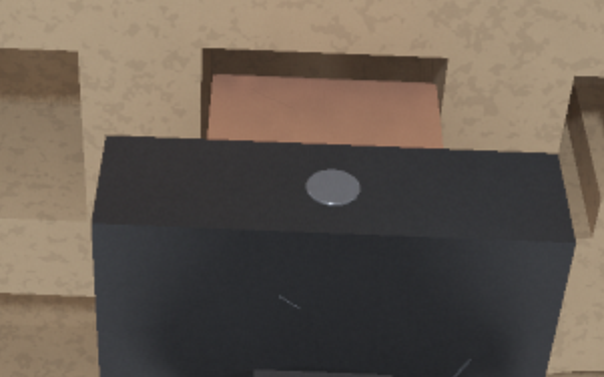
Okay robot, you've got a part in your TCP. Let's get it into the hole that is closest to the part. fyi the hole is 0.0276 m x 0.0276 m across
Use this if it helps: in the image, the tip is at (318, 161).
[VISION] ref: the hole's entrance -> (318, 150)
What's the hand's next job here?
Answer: It's lined up and straight, so push it straight in.
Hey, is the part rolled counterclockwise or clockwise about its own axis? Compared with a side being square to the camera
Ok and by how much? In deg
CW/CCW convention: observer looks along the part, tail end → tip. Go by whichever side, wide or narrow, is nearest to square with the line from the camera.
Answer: clockwise, 4°
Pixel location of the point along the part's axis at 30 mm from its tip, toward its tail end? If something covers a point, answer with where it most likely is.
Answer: (319, 344)
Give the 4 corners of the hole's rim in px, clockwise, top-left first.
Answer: (201, 47), (448, 57), (422, 242), (200, 233)
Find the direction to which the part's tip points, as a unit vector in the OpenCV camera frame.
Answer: [0.02, -0.66, 0.75]
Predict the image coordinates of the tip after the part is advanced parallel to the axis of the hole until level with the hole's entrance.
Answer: (318, 150)
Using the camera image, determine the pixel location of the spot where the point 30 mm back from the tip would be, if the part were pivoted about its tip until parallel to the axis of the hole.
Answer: (319, 344)
